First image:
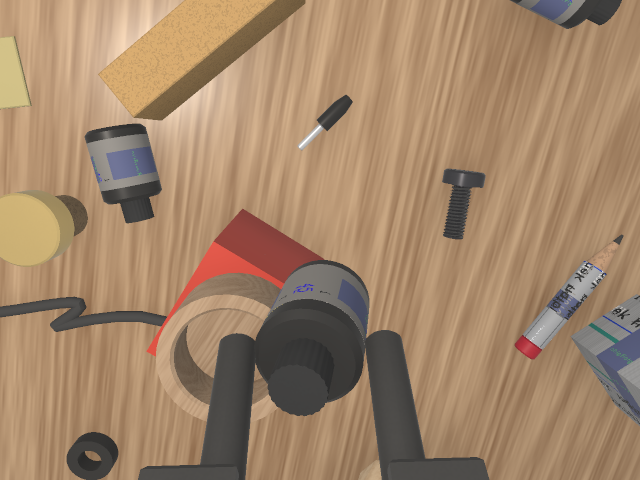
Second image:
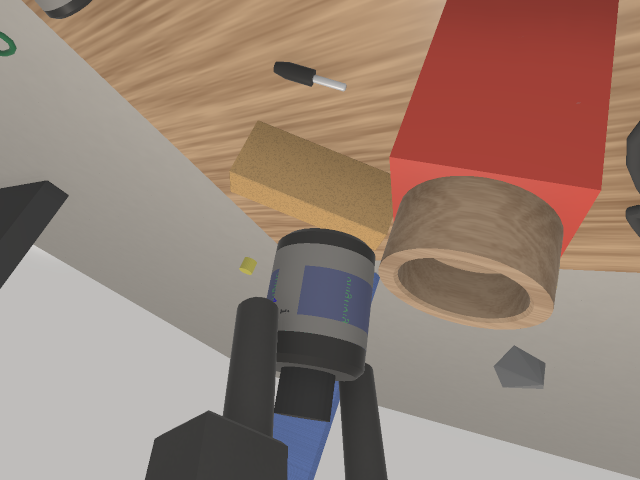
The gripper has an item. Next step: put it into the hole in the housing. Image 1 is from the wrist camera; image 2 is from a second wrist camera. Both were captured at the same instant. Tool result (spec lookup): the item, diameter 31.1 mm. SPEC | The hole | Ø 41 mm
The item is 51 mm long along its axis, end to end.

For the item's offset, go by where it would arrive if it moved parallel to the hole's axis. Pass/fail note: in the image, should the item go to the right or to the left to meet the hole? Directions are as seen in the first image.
To the left
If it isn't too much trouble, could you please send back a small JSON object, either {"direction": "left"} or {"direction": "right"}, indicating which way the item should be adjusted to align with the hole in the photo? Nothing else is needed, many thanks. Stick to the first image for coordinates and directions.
{"direction": "left"}
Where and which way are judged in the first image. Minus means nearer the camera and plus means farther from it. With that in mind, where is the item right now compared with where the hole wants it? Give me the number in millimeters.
-32 mm
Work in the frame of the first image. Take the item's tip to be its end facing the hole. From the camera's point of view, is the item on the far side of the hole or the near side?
The near side
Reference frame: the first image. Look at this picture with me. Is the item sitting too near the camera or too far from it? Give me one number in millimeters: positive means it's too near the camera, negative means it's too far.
+32 mm
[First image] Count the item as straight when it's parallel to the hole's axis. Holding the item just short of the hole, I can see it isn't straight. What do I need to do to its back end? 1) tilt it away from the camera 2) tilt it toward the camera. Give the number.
2
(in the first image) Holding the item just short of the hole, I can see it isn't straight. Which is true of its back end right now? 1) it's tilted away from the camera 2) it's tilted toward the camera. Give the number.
1
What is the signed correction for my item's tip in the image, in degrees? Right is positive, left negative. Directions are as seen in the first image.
-9°
